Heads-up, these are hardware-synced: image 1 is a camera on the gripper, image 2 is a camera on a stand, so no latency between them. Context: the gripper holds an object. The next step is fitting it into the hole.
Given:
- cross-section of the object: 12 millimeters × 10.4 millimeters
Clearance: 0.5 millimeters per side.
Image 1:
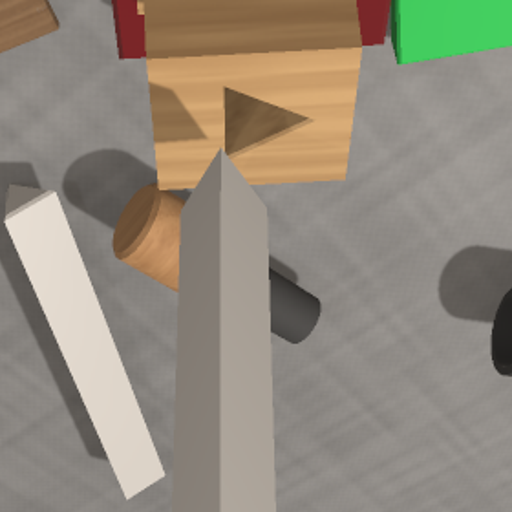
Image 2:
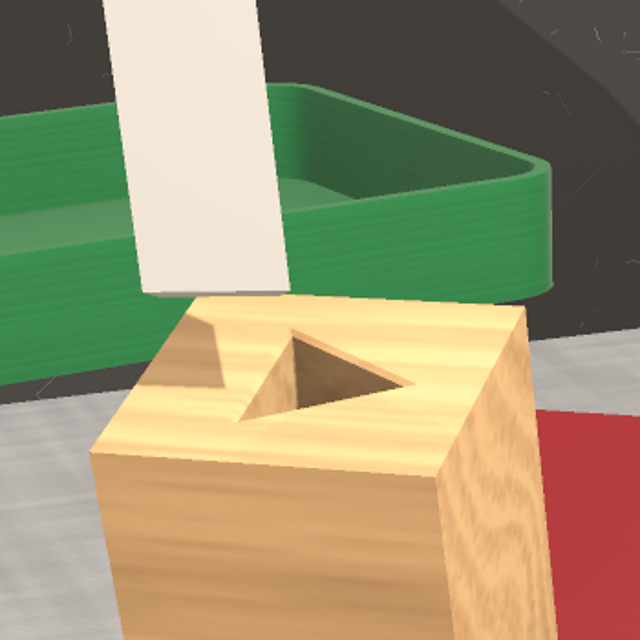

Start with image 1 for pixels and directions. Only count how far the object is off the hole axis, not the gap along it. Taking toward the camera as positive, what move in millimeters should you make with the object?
1.4 mm

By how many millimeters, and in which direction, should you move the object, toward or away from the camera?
1.4 mm toward the camera

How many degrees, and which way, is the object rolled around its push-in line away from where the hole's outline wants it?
29° clockwise.

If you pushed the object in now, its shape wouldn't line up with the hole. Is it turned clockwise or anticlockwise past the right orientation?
It's turned clockwise past it.

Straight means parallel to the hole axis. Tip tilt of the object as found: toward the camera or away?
As found, the tip is tilted 11° away from the camera.

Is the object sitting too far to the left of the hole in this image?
Yes

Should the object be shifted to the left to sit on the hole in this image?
No

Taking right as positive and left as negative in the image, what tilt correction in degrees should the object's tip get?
-3°
